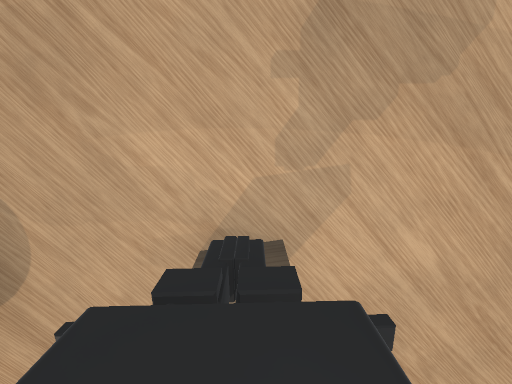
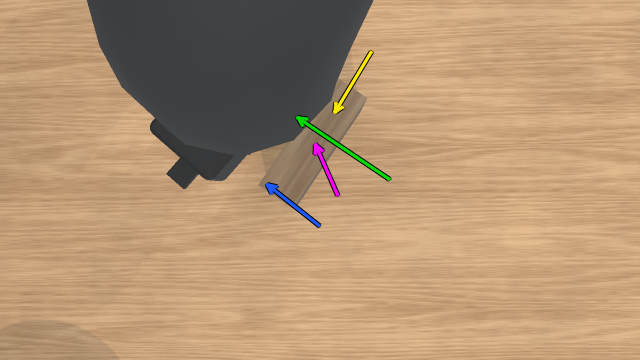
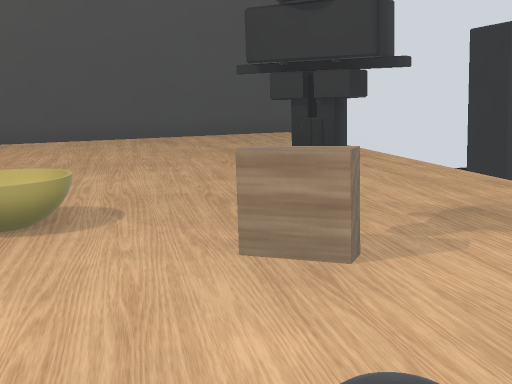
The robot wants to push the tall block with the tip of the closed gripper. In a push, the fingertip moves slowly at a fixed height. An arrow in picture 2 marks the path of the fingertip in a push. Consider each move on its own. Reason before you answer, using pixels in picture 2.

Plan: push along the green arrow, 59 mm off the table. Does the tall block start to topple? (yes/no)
Center of mass: [313, 145]
Path: [389, 179] to [298, 117]
The push is 59 mm up, and the edge of the base is 11 mm past the center of mass.
Tipping takes table friction over about 0.2, and most tables have more.
Answer: yes

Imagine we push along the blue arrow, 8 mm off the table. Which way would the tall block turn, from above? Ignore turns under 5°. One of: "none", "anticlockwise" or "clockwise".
Center of mass: [313, 145]
Path: [319, 225] to [267, 184]
Looking along the push, its line passes 34 mm left of the center of mass.
Pushing on the left turns it clockwise.
Answer: clockwise
